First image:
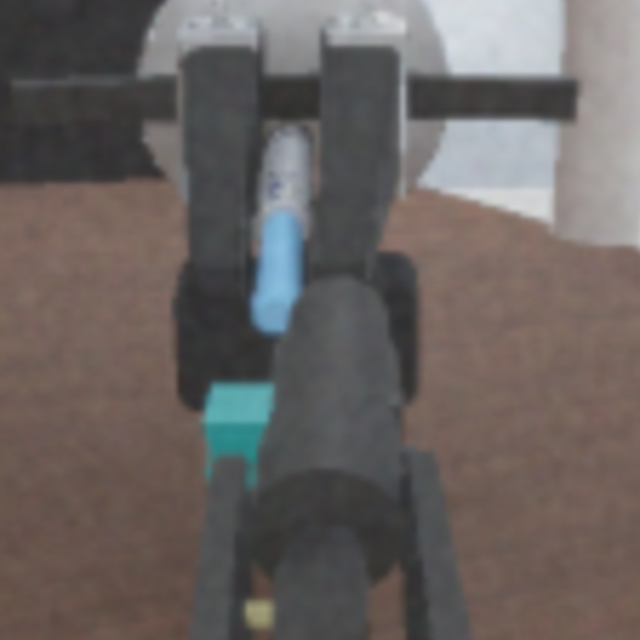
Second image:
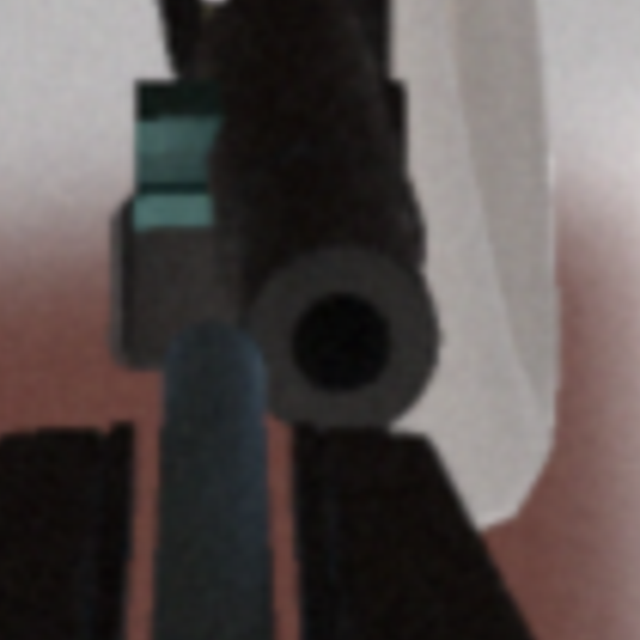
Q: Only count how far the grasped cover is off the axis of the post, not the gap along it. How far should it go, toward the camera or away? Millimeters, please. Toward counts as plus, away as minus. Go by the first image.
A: -2 mm

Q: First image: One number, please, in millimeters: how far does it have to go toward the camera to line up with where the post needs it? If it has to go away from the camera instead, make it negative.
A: -2 mm

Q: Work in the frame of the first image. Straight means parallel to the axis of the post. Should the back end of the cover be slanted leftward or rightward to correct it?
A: It should be slanted rightward.

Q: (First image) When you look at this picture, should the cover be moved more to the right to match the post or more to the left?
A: left

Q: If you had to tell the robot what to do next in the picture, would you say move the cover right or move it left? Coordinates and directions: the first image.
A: I'd say move it left.

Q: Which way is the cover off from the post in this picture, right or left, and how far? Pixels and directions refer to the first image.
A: Right, 8 mm
